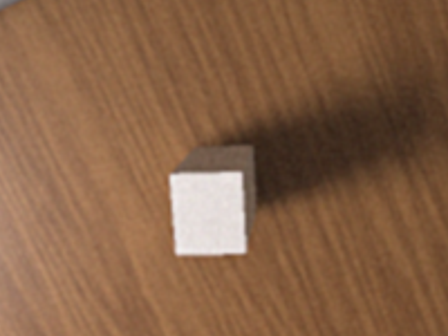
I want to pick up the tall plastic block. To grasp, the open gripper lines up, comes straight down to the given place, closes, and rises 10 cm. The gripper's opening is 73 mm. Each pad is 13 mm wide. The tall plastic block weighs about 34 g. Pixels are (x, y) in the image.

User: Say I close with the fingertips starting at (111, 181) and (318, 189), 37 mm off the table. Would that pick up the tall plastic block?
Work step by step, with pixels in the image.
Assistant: Way in: clear.
The fingers overlap it by 27 mm from their tips.
Width at the pads: 23 mm
Once gripped, the pads press on it head-on.
Weight: about 34 g
Center of mass: (217, 195), 5 mm horizontally from the middle of where it's gripped
The pads can hold that.
Answer: Yes.
